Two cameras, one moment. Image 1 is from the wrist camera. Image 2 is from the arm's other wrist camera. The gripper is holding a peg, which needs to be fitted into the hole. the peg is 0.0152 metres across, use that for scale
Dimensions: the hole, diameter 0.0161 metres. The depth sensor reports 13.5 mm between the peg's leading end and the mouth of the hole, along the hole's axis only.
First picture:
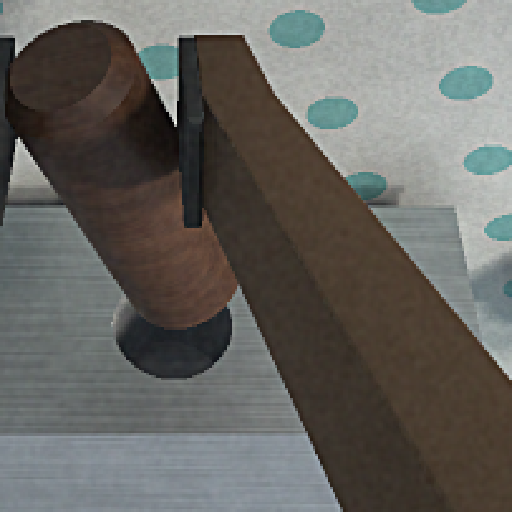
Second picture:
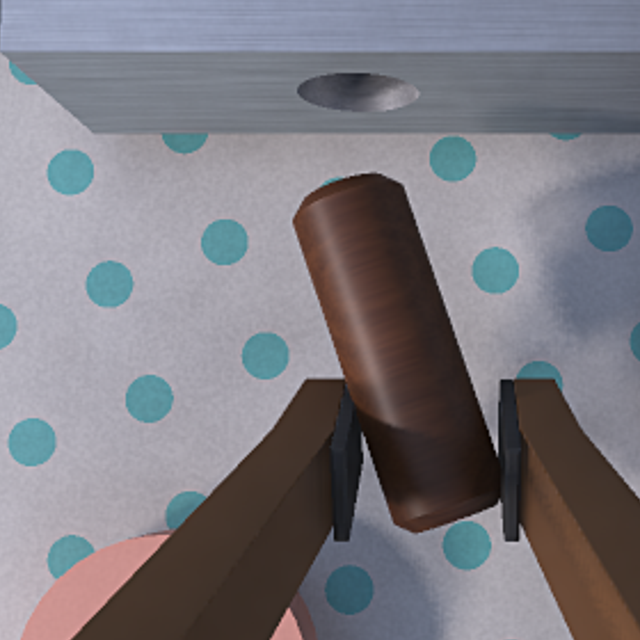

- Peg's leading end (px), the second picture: [343, 190]
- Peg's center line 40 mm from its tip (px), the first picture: [76, 92]
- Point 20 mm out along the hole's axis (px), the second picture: [357, 242]
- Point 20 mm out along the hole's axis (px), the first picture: [176, 241]
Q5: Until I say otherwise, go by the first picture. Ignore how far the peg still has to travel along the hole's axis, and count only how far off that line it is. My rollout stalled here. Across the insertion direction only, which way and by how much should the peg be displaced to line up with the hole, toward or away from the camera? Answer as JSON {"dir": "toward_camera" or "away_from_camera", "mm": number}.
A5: {"dir": "away_from_camera", "mm": 1.4}
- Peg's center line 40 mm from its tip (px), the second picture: [443, 483]
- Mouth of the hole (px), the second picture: [358, 93]
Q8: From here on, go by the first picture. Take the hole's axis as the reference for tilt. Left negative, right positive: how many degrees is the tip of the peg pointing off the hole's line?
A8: 19°
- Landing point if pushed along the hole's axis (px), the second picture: [344, 89]
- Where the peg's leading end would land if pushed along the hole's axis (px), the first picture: [185, 333]
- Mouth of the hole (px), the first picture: [172, 323]
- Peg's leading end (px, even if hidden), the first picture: [188, 280]
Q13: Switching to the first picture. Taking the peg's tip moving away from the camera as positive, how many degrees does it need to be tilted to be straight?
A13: -2°
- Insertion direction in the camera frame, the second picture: [0.00, -1.00, 0.10]
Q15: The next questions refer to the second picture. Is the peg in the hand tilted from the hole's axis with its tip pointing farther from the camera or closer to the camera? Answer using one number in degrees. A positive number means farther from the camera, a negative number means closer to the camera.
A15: +3
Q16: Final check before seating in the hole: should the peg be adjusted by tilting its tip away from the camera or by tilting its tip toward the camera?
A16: It should be adjusted by tilting its tip 3° toward the camera.
